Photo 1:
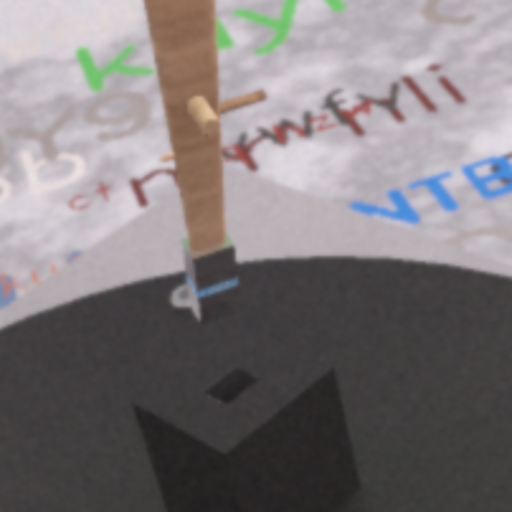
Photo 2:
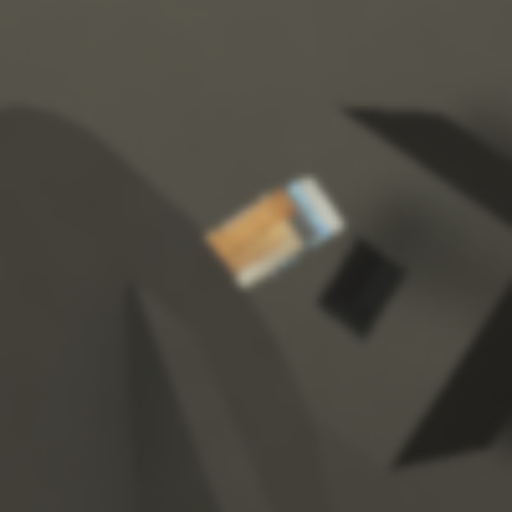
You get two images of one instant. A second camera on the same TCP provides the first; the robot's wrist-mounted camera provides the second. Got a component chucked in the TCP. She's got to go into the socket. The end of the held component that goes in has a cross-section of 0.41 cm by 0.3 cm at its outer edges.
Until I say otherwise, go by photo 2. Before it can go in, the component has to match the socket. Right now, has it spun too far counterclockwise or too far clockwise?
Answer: clockwise

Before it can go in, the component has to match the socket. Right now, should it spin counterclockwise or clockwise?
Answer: counterclockwise

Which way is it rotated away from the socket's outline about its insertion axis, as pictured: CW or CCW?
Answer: CW

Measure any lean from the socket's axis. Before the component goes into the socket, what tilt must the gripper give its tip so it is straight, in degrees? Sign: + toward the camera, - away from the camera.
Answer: +9°

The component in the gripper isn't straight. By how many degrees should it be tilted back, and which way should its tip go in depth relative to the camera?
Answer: 9°, tip toward the camera

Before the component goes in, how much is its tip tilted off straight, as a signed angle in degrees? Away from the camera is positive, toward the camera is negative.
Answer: +9°

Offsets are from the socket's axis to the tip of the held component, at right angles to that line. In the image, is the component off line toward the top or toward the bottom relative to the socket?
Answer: Toward the top

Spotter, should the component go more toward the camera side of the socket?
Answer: Yes

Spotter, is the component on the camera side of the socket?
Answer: No

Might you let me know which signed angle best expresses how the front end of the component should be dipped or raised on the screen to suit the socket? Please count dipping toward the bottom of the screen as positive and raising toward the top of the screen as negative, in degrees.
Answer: +7°

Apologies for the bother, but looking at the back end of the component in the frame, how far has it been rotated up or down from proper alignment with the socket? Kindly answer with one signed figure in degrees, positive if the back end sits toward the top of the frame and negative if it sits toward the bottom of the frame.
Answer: -7°
